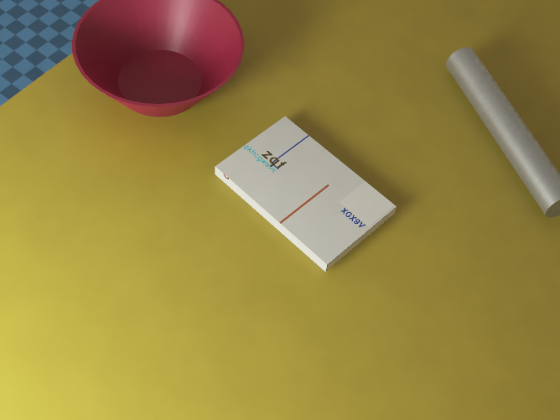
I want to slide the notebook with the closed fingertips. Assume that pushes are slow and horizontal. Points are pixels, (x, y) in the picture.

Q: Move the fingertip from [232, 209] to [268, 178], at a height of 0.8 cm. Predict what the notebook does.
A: It slides, and turns clockwise by about 20° (seen from above).
